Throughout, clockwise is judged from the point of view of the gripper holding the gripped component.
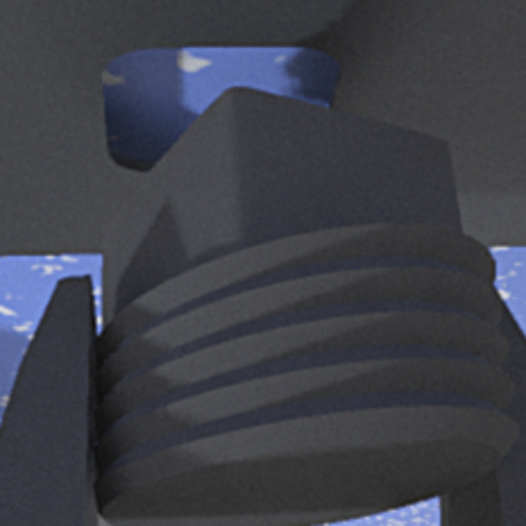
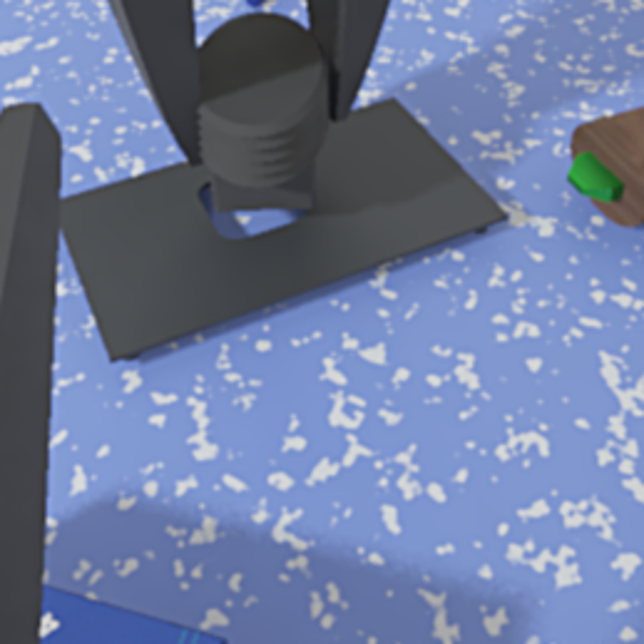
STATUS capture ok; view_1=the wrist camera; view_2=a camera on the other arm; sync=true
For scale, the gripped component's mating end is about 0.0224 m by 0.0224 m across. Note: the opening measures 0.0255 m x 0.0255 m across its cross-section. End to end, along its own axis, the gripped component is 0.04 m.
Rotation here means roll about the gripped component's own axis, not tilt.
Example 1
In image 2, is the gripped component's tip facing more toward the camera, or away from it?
Away
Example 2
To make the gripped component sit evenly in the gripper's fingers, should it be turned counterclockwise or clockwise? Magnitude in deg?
Counterclockwise, 24°
